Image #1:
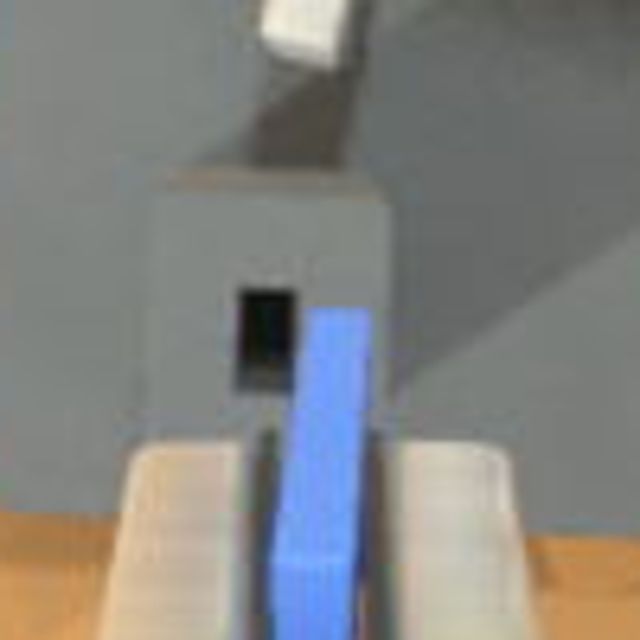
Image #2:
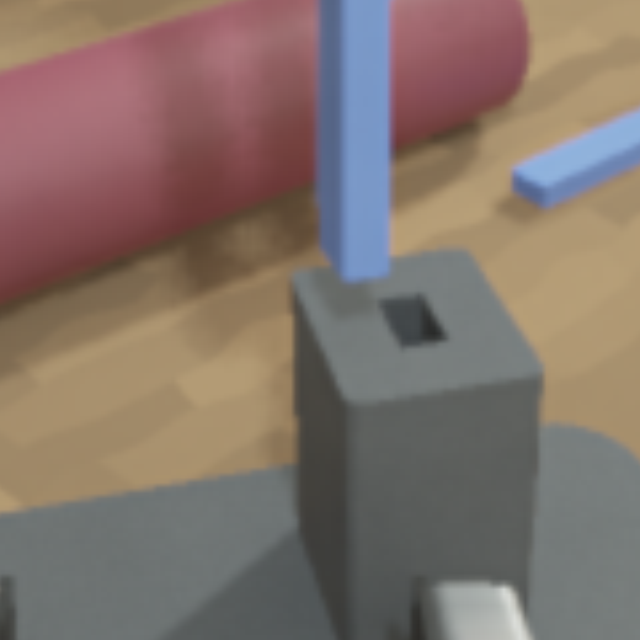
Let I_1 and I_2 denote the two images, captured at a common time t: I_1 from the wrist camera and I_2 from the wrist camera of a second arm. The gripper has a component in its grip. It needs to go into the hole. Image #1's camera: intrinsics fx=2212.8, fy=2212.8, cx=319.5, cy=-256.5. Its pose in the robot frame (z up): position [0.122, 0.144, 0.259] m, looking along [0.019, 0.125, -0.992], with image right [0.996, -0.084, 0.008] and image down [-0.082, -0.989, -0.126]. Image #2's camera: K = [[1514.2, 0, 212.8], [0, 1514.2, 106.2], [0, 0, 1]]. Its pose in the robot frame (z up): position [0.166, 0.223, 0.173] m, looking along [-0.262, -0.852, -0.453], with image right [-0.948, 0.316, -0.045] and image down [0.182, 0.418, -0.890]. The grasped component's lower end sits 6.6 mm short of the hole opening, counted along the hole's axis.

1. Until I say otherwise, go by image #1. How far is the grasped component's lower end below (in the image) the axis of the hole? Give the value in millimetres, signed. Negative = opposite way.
0.4
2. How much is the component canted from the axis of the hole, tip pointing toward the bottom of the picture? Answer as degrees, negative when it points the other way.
-8
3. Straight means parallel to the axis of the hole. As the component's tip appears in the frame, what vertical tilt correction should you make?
Tip tilted down
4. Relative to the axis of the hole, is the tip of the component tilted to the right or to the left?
Right
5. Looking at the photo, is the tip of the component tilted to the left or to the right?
To the right.
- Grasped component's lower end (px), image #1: (340, 360)
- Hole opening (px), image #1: (266, 341)
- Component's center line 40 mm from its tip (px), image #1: (317, 589)
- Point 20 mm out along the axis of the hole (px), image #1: (261, 386)
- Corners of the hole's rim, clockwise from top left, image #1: (238, 286), (298, 289), (294, 396), (233, 393)
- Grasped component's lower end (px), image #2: (353, 264)
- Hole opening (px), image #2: (411, 319)
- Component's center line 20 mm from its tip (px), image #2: (352, 40)
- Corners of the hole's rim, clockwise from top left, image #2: (375, 299), (421, 292), (448, 340), (400, 347)
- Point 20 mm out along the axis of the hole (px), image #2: (414, 118)
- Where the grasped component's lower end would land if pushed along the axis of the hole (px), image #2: (353, 327)
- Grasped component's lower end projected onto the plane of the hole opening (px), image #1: (339, 346)
